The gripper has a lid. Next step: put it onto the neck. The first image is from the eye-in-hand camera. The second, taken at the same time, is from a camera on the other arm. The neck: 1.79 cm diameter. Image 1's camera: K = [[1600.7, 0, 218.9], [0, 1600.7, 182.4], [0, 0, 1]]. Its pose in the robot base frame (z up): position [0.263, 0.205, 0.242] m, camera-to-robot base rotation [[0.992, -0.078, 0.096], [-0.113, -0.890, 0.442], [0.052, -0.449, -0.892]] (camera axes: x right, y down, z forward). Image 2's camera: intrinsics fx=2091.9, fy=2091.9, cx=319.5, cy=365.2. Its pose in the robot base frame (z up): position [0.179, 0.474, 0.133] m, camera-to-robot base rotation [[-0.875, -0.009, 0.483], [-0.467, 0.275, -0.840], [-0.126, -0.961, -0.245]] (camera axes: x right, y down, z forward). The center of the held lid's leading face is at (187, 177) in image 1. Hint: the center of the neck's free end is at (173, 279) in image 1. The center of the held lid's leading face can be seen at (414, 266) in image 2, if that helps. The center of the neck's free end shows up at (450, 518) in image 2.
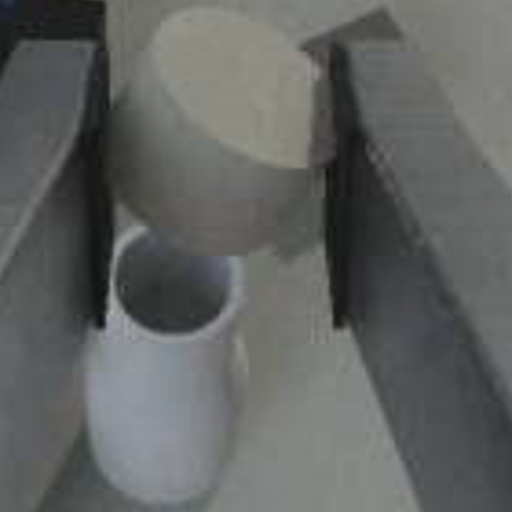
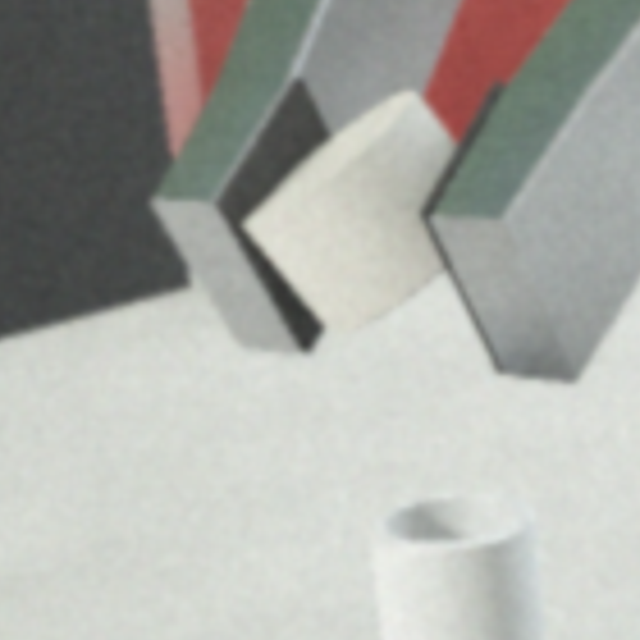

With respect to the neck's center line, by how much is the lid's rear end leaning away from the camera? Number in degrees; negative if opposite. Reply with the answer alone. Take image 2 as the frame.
-2
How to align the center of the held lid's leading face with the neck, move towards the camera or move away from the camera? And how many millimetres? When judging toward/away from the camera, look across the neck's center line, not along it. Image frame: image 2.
0 mm
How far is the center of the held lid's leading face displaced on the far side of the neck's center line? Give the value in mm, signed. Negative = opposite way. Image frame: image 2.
0
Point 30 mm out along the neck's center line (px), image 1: (180, 168)
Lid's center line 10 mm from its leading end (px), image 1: (231, 114)
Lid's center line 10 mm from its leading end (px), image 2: (355, 192)
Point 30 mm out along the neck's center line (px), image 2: (419, 247)
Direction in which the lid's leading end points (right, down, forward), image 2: [0.62, 0.76, 0.21]
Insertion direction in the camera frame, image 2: [0.13, 0.96, 0.25]
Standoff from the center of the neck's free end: 28 mm
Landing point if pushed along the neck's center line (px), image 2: (444, 518)
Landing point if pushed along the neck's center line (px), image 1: (180, 279)
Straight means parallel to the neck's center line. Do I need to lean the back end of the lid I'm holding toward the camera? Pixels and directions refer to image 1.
Yes.
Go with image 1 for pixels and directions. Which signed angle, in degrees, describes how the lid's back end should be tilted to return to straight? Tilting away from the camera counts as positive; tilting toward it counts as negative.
-21°
